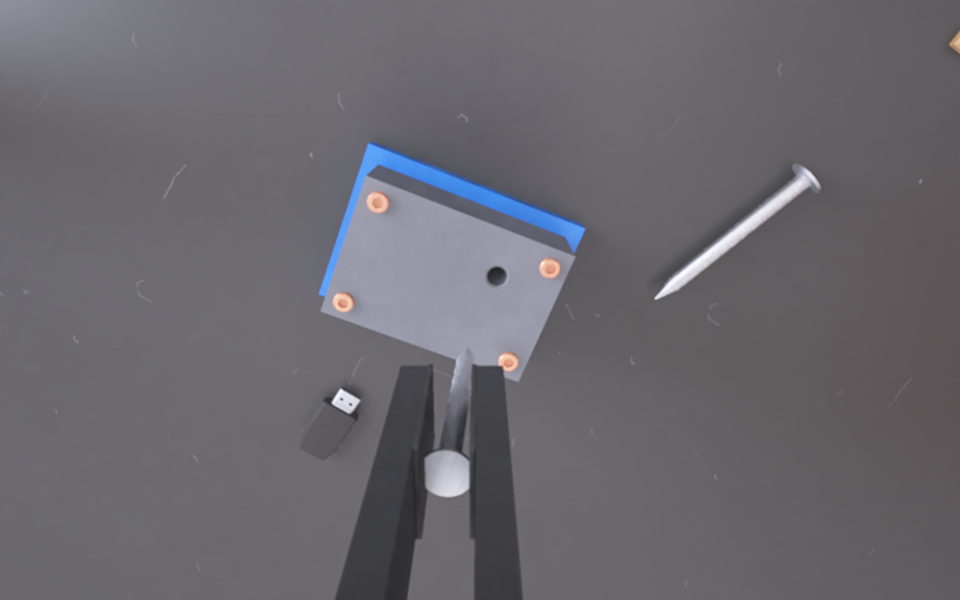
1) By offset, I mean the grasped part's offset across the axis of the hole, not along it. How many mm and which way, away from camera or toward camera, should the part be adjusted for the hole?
19 mm toward the camera.
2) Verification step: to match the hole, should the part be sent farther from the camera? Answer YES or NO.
NO
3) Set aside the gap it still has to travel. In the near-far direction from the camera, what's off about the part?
It's too far from the camera.
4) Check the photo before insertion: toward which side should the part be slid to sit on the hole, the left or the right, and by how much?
The right, 8 mm
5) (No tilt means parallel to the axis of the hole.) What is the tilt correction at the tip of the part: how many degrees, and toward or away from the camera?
2° away from the camera
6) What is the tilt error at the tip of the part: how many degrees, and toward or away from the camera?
2° toward the camera
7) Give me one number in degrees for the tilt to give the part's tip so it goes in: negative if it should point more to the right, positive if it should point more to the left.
+3°
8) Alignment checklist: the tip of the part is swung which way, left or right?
right
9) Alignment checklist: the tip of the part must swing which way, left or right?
left
